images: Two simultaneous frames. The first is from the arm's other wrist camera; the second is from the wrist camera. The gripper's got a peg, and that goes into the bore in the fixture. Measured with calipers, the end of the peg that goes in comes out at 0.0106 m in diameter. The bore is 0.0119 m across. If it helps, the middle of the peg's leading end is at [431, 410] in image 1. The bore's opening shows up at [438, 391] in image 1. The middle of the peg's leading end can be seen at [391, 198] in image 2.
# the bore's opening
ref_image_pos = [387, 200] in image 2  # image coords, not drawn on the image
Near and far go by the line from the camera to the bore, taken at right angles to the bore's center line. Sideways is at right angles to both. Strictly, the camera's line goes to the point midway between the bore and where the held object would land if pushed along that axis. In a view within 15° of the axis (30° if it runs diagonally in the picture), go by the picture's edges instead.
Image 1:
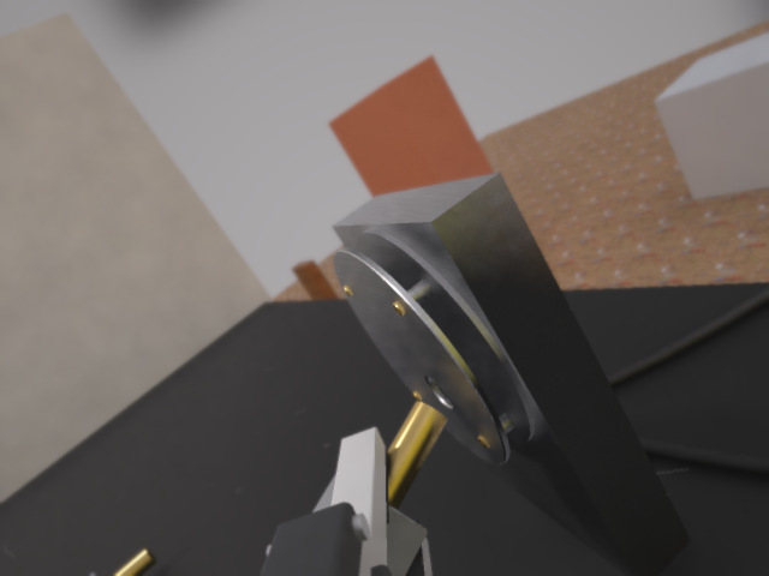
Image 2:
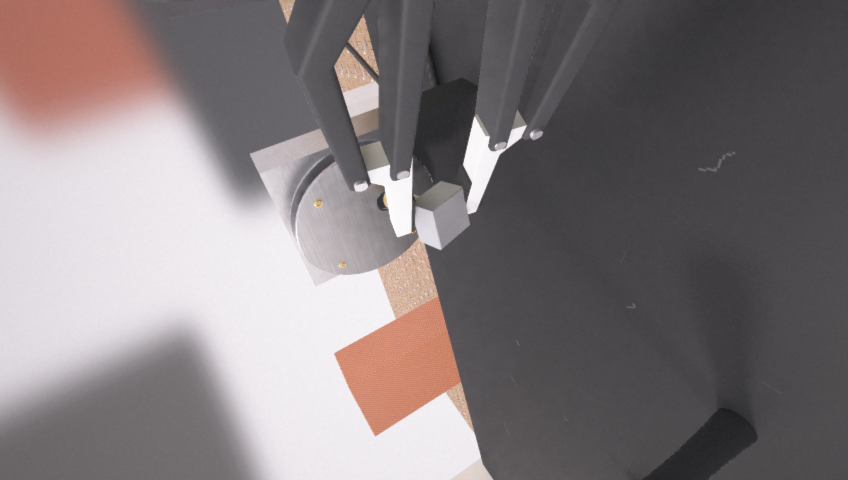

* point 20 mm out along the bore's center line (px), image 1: [387, 433]
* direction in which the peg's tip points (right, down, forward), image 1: [0.52, -0.79, 0.32]
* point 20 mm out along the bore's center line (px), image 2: [404, 220]
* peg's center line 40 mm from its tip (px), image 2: [446, 216]
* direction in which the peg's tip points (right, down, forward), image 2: [-0.70, -0.29, 0.66]
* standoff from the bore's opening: 6.2 mm
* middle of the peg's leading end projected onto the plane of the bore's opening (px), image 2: [386, 192]
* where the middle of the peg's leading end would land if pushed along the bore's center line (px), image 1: [447, 397]

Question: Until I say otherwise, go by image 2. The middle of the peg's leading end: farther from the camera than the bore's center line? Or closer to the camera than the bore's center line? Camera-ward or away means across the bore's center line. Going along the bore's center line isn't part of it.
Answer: closer

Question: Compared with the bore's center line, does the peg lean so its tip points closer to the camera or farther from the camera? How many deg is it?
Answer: farther, 4°

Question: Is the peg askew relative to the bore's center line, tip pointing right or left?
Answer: left

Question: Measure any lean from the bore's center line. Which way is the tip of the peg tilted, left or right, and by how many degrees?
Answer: Left, 20 degrees
